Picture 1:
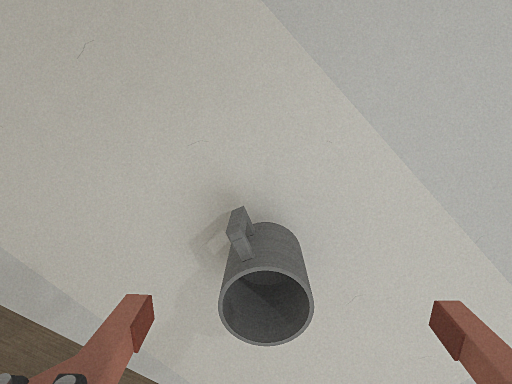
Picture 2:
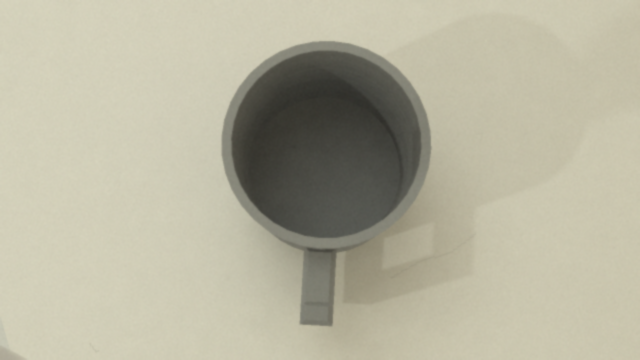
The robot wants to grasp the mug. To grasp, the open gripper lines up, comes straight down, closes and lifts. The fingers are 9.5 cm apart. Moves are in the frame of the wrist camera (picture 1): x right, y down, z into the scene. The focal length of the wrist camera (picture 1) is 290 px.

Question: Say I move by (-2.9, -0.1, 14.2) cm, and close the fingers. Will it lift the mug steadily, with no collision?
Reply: Yes

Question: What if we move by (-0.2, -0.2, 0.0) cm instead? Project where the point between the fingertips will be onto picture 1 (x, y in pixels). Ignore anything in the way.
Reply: (285, 302)
